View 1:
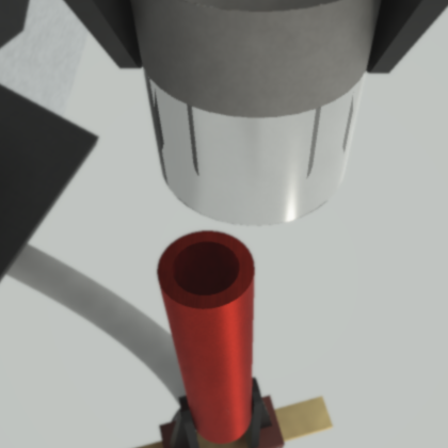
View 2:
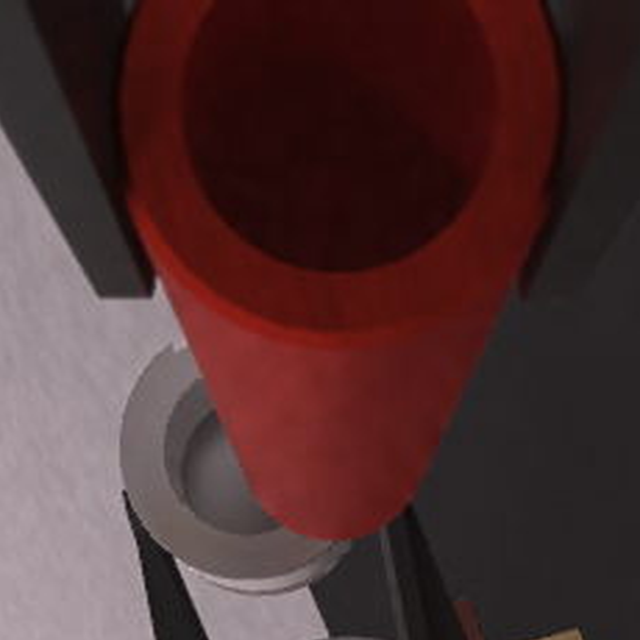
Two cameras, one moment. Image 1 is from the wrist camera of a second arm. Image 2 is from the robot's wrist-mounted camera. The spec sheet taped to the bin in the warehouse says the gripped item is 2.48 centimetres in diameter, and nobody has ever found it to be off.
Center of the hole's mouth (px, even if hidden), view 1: [253, 157]
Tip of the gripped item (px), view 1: [206, 267]
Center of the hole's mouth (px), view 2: [247, 449]
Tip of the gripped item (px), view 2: [333, 445]
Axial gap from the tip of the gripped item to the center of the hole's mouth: 29.7 mm
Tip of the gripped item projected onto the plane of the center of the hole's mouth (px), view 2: [333, 478]
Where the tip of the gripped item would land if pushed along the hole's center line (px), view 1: [196, 182]

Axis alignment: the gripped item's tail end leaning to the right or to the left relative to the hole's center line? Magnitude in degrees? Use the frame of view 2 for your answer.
0°

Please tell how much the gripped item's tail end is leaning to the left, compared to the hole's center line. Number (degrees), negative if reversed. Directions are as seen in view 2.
0

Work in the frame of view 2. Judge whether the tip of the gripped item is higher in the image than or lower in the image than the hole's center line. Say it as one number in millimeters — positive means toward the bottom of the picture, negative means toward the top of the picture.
4.4

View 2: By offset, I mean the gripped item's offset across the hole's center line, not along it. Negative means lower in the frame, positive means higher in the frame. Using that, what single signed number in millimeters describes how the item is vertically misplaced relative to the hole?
-4.4 mm
